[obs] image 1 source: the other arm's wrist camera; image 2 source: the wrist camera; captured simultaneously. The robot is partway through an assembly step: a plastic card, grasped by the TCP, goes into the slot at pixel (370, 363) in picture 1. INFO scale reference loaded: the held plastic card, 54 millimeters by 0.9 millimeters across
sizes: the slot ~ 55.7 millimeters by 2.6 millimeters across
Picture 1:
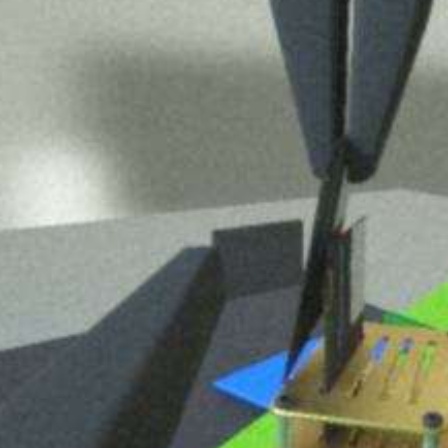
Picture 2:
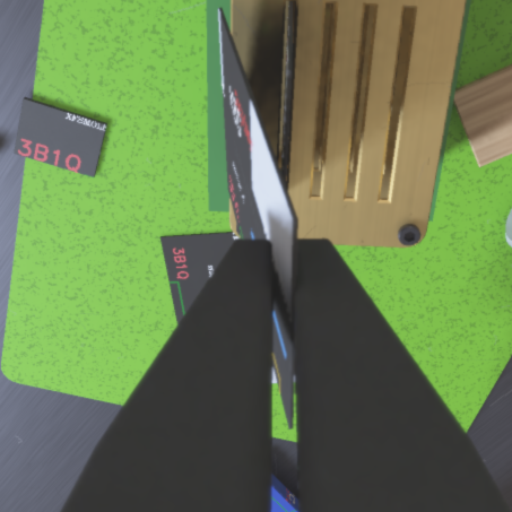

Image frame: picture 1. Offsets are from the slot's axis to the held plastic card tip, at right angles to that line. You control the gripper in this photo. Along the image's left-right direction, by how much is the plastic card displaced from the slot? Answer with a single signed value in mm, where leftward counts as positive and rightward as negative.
+25.3 mm

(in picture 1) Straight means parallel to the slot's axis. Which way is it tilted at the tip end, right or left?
left

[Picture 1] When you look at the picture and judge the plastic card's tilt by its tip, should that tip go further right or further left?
The tip should go further right.

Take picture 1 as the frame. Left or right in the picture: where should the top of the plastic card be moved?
Left

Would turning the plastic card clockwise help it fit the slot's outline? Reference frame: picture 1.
Yes.

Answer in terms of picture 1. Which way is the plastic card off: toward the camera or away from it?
Away from the camera, 7.7 mm.

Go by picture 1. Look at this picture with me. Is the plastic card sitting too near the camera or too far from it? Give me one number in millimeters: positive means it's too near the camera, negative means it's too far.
-7.7 mm

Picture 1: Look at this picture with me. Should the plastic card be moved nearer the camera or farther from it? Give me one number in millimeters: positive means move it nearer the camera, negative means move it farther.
+7.7 mm

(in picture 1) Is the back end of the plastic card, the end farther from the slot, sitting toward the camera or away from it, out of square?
Toward the camera
